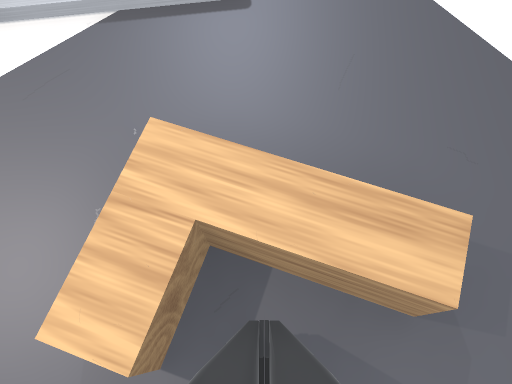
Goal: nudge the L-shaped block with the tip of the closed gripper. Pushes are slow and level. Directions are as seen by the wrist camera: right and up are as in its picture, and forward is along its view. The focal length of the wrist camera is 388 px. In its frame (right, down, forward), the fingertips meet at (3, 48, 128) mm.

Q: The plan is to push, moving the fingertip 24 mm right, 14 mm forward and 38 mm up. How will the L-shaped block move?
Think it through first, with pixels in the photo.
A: The push goes from (264, 336) to (328, 217).
In the photo, it goes mostly up.
The center of mass is at (242, 238).
The push's line passes right of the center of mass.
Pushing up, right of the center of mass, turns it counterclockwise.
Answer: It slides, and turns counterclockwise by about 25° (seen from above).

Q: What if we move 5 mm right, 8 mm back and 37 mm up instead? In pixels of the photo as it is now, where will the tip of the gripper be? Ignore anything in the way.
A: (282, 225)

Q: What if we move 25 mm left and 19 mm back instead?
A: (176, 362)

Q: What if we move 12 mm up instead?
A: (264, 299)

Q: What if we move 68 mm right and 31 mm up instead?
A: (470, 242)

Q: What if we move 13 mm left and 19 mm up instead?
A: (226, 278)

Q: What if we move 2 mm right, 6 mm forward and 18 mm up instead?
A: (270, 277)
